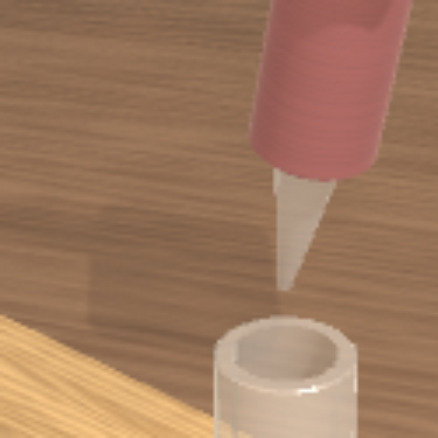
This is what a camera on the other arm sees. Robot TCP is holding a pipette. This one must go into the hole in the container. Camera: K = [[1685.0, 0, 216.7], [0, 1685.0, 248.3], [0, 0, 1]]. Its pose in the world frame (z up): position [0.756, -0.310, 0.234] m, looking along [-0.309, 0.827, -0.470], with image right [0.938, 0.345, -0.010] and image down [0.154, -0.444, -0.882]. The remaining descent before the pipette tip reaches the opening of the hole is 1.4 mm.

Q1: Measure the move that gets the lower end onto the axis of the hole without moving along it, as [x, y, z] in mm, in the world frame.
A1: [6.2, -17.8, 0.0]
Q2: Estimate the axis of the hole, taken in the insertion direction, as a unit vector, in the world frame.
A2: [0.00, 0.00, -1.00]
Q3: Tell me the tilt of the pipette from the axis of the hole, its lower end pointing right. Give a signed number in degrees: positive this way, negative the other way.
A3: -8.5
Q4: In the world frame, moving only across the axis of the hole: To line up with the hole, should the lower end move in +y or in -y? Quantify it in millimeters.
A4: -y, 17.8 mm
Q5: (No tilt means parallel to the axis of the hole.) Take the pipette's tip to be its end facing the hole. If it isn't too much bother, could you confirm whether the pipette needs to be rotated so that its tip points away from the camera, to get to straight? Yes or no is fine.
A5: No
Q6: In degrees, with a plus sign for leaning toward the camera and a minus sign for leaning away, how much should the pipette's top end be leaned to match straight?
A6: -8.9°
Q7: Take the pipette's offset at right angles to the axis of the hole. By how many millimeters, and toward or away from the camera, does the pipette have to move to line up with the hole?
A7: 18.9 mm toward the camera.
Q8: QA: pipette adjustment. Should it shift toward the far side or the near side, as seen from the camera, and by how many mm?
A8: Near side, 18.9 mm
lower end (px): (283, 286)
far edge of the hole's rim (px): (285, 325)
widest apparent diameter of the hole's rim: 106 px
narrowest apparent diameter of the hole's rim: 55 px
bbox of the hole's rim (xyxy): [232, 325, 338, 380]
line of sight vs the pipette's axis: 52.2°
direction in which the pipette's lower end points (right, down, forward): [-0.13, 0.79, 0.60]
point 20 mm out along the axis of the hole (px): (286, 241)
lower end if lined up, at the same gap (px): (285, 344)
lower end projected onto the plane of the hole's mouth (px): (283, 294)
